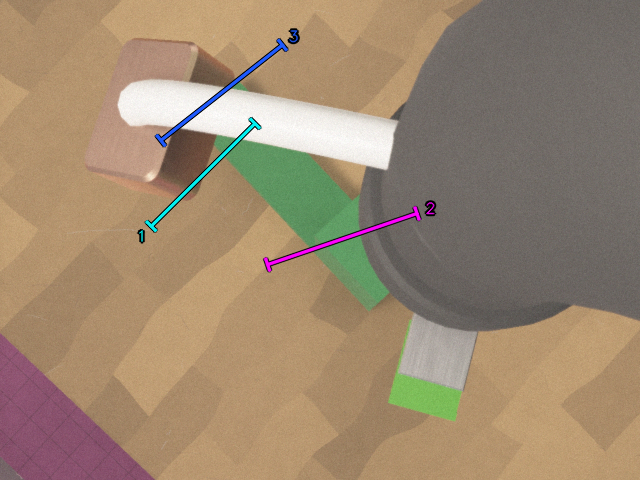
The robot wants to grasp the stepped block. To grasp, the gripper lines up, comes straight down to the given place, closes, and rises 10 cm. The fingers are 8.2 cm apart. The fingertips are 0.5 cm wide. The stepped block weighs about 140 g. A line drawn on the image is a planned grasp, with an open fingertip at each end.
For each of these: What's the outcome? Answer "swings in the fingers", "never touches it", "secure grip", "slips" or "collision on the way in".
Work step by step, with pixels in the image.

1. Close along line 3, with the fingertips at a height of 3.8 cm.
Open fingertips: (160, 140) and (282, 45)
Way in: clear.
Between the pads: nothing. They close 2.7 cm short of it.
Answer: never touches it
